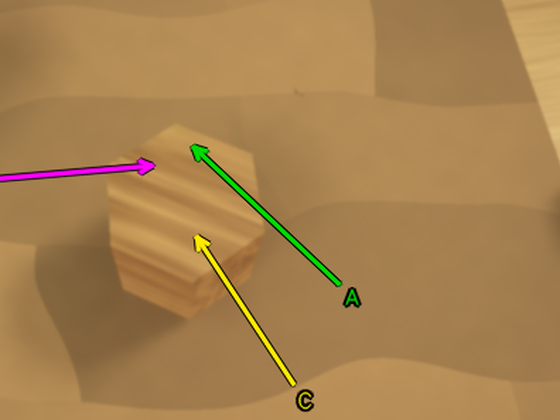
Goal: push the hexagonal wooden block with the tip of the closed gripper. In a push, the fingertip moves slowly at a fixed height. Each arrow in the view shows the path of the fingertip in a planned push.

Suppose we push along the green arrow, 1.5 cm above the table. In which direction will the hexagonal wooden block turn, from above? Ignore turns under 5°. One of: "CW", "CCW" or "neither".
CCW
